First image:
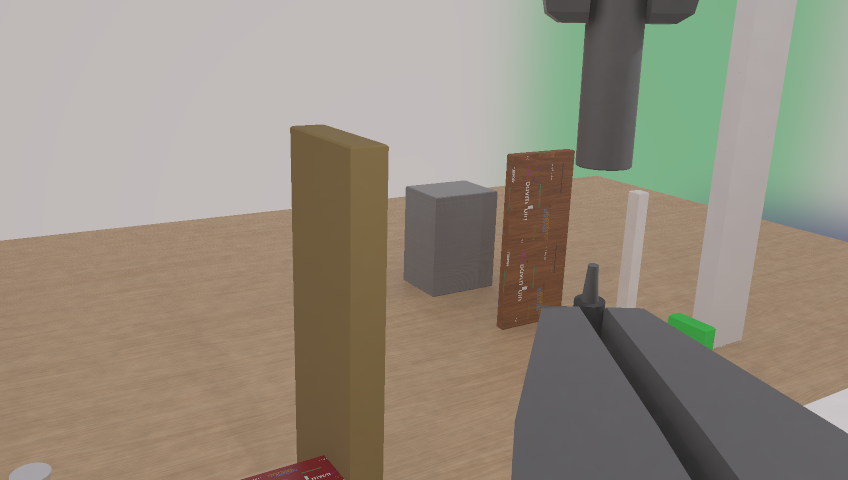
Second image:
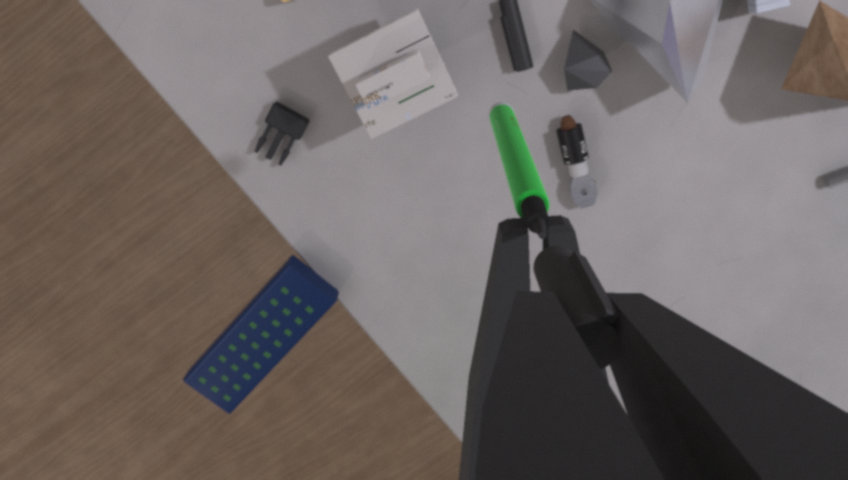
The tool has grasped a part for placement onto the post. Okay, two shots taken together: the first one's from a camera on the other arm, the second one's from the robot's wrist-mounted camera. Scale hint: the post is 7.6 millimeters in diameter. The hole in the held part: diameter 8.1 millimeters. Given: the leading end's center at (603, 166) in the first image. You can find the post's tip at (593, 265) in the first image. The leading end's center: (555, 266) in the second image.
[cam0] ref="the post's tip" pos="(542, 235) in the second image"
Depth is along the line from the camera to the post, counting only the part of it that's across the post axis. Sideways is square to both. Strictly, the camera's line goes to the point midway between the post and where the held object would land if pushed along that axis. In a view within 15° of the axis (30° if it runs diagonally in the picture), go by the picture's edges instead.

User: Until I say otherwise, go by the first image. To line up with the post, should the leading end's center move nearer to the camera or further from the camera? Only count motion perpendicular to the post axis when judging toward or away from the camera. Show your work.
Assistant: The first image: leading end at (603, 166), post at (593, 265)
The second image: leading end at (555, 266), post at (542, 235)
Let g be the gap along the axis, d the offset away from the first image's camera, and s the offset to the right in the first image
s ≈ -0.2 mm
In the first image it looks 20.7 mm out along the axis: 0.92 g + 0.39 d = 20.7
In the second image it looks 8.6 mm out along the axis: 0.45 g - 0.78 d + 0.44 s = 8.6
Solving: g = 21.9 mm, d = 1.5 mm
So: nearer

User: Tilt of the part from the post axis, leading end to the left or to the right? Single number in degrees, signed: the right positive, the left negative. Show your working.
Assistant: Leading end at (603, 166)
30 mm back along its center line: (615, 16)
If it were straight, that would be at (619, 17)
The difference has a component of 4.0 px to the left
At about 5.24 px/mm, that's 4.0 / 5.24 = 0.8 mm
Its back end leans asin(0.8 / 30) = 2° that way, so its leading end points to the right
So: 2

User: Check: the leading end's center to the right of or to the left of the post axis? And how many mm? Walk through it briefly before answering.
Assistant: Leading end at (603, 166), post at (593, 265)
Gap along the axis ≈ 21.9 mm
Pushed straight on, it lands at (592, 262)
Its miss has a component of 0.8 px to the left
Scale that way ≈ 4.69 px/mm
Offset = 0.8 / 4.69 = 0.2 mm
So: left, 0.2 mm

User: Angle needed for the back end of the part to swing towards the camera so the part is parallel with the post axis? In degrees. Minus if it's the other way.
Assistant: 6
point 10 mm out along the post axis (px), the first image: (598, 221)
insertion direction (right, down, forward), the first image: [-0.02, 0.93, 0.37]
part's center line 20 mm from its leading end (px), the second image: (568, 296)
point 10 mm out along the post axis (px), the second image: (547, 250)
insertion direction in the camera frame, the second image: [0.00, -0.43, 0.90]
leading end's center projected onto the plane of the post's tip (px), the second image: (543, 231)
